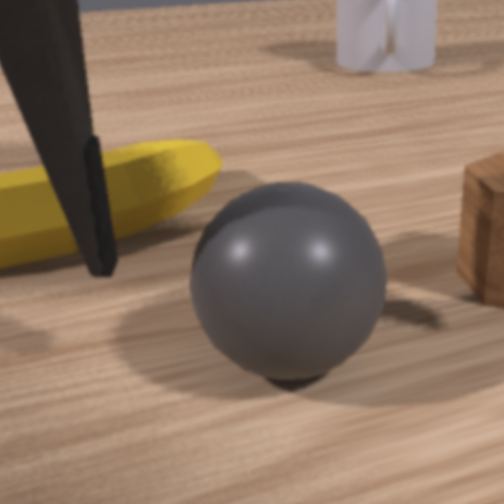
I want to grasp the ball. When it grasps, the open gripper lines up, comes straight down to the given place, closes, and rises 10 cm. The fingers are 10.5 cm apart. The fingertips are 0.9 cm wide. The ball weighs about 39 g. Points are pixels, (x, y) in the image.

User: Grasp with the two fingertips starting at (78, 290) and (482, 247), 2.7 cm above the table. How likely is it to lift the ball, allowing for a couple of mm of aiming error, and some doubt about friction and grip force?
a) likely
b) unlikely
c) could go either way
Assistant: a
